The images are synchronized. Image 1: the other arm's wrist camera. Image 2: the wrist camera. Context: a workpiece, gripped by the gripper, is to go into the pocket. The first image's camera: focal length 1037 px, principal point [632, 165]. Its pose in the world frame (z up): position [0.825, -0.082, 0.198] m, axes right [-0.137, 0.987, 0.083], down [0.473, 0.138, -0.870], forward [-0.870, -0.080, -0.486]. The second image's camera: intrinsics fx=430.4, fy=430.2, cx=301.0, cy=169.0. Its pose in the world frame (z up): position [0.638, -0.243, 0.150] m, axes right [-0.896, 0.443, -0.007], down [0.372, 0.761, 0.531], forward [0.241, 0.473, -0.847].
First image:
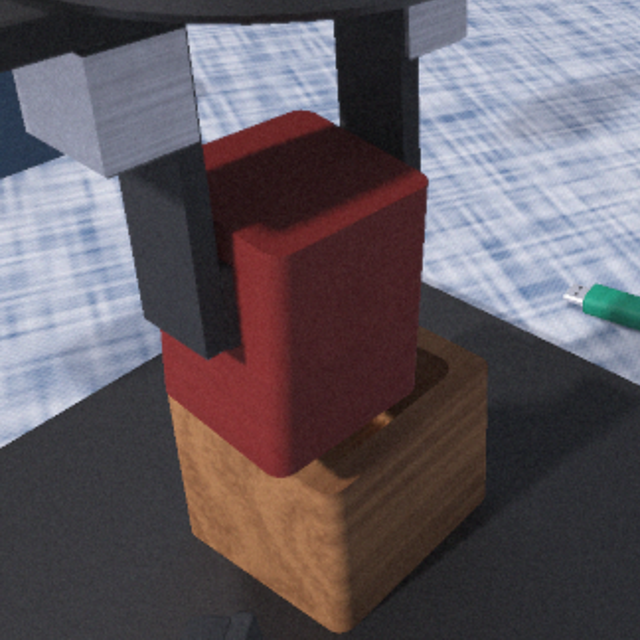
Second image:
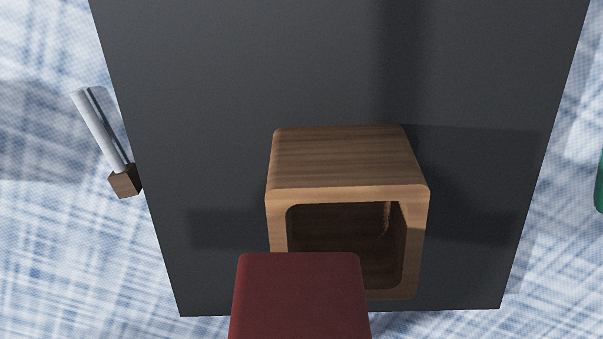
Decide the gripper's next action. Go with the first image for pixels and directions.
Swing the workpiece's rear end 4 degrees to the left and 3 degrees away from the viewer, pivoting on its leading end. Roll it 3 degrees anticlockwise, as seen from its rear end. Shift the workpiece 7.7 mm to the right and 14.0 mm away from the viewer. Then push it straight in.
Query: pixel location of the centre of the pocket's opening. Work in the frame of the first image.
[333, 377]
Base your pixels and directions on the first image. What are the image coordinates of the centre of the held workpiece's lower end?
[293, 386]
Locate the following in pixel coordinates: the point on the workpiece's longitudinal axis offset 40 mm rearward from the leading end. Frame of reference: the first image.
[291, 212]
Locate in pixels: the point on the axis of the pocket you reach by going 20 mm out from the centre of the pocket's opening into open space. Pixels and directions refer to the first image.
[327, 300]
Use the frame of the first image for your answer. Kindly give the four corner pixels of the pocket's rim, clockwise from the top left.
[201, 389], [334, 303], [458, 366], [331, 468]
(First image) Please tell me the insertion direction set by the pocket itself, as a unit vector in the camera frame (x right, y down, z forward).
[-0.08, 0.87, 0.49]
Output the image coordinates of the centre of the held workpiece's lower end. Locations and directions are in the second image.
[298, 291]
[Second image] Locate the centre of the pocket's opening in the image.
[346, 249]
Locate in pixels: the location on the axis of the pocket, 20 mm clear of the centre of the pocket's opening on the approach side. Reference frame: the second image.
[352, 300]
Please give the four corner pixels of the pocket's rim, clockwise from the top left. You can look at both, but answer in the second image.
[283, 204], [410, 200], [400, 288], [291, 291]
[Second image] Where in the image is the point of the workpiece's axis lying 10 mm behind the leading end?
[299, 320]
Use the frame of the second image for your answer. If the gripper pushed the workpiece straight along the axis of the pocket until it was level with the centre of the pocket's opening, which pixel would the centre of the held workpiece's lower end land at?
[299, 264]
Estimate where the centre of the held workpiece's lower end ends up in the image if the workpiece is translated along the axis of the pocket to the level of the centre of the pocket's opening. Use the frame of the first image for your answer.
[297, 430]
